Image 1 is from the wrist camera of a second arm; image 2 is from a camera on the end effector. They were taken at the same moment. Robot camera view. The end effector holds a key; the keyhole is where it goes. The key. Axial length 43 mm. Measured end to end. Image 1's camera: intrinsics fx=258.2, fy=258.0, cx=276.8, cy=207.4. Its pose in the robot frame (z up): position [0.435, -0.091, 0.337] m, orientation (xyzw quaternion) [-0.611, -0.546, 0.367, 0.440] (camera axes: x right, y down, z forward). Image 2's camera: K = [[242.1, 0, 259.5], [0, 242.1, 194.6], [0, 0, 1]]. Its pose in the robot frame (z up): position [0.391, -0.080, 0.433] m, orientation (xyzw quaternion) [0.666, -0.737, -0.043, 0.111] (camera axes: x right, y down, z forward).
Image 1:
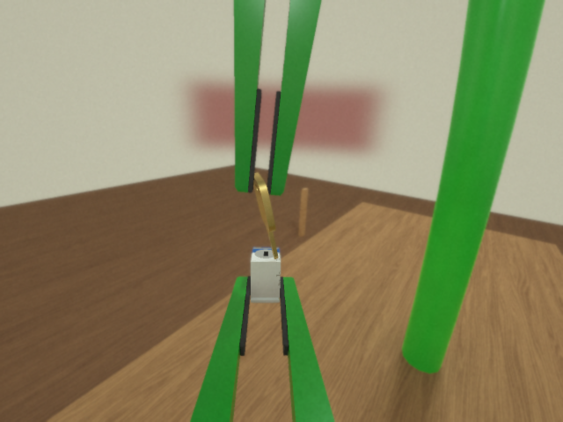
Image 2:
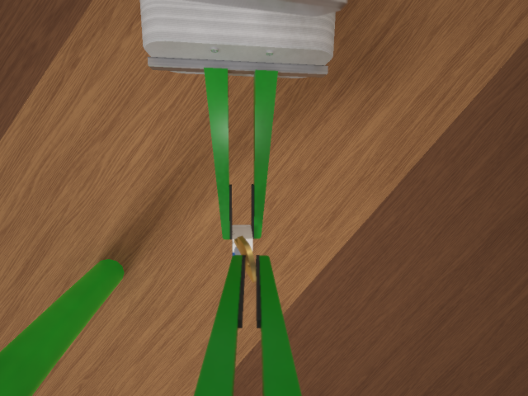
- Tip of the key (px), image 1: [275, 258]
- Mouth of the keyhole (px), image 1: [265, 253]
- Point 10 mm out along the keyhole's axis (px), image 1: [266, 236]
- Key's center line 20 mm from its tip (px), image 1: [268, 223]
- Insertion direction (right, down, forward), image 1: [-0.03, 0.98, 0.22]
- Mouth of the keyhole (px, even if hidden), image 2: [242, 250]
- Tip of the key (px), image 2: [235, 241]
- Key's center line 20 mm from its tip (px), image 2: [242, 251]
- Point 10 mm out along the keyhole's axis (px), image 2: [243, 258]
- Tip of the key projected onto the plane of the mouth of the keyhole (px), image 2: [235, 240]
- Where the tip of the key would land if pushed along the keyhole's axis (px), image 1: [275, 260]
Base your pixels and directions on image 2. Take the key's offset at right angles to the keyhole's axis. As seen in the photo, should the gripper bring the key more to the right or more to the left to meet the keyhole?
It should bring it more to the right.
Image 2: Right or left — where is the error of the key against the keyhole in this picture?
Left
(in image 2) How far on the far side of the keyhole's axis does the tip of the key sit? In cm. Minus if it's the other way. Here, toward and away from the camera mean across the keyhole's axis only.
-0.9
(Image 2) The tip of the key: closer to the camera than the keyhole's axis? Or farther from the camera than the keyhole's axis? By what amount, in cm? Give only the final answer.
0.9 cm closer
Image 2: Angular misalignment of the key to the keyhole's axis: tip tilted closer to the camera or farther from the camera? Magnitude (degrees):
11 degrees farther
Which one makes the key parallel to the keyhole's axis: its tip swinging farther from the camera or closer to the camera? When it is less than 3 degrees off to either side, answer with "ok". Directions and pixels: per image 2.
Closer
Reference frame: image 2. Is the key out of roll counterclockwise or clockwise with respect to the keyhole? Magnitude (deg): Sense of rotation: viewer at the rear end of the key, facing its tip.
Unclear from this view: probably between 16 degrees clockwise and 16 degrees counterclockwise. A closer look or another angle would help.
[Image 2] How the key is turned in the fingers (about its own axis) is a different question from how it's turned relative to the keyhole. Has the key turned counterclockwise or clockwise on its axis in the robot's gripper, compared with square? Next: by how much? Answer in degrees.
Can't tell exactly from this view: probably between 7 degrees clockwise and 25 degrees counterclockwise. A closer look or another angle would help.
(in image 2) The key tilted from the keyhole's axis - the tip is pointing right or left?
Left
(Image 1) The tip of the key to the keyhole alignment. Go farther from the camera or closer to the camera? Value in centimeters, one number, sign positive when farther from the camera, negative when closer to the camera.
0.9
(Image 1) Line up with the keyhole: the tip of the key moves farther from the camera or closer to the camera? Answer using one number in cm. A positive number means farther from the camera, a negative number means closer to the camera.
0.9
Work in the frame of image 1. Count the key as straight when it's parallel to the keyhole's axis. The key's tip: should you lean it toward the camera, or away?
toward
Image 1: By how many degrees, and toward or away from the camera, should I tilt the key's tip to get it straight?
11 degrees, toward the camera.
